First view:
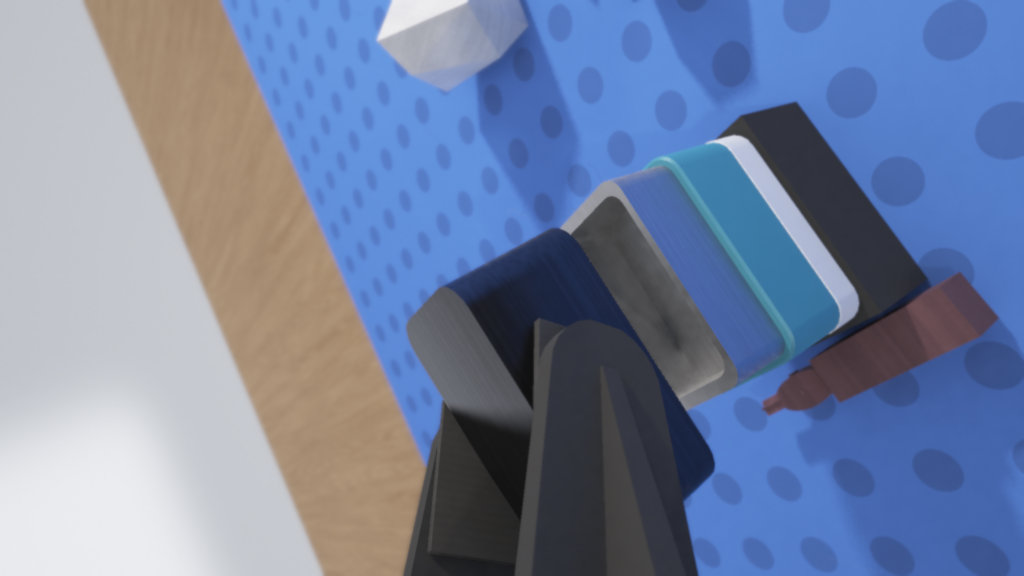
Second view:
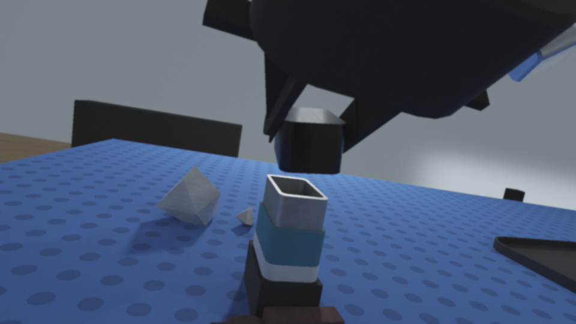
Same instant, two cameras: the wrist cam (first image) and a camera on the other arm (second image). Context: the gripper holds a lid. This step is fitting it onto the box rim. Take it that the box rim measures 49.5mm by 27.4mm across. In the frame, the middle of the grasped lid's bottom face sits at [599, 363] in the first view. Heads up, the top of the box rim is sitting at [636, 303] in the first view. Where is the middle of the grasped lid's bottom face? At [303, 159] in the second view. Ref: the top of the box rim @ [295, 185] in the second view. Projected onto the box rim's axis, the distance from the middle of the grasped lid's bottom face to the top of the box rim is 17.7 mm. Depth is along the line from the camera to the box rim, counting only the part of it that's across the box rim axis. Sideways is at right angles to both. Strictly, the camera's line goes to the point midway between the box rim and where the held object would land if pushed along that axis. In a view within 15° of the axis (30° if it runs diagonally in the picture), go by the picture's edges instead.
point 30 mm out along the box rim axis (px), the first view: [532, 352]
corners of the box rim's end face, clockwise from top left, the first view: [610, 173], [745, 382], [660, 423], [548, 240]
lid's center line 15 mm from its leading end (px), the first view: [543, 403]
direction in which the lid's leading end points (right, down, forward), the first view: [0.74, -0.43, 0.51]
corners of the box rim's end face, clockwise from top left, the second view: [266, 174], [306, 178], [330, 200], [280, 195]
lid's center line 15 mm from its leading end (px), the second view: [306, 133]
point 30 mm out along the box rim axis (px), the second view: [303, 136]
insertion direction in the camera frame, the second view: [-0.16, 0.97, 0.15]
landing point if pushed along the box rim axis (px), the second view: [298, 189]
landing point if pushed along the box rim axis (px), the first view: [656, 333]
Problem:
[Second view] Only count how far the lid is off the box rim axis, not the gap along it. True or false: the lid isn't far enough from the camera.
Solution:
True
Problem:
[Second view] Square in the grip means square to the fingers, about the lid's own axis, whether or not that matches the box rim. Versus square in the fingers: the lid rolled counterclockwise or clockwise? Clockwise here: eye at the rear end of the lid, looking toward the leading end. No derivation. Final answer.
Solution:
clockwise
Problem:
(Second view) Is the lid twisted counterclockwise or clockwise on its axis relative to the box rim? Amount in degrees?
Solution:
6° clockwise
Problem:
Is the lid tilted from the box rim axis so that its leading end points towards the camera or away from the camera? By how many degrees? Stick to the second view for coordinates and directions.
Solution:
8° away
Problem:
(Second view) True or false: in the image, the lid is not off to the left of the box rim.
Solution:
True
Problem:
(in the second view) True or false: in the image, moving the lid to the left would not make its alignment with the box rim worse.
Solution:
True
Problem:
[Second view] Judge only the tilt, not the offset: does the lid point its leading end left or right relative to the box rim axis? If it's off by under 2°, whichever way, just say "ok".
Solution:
right
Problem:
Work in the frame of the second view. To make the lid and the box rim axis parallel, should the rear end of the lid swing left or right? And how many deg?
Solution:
5° right
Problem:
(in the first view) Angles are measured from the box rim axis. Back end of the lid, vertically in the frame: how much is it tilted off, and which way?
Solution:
7°, down
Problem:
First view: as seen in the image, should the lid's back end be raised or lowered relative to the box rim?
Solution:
it should be raised.
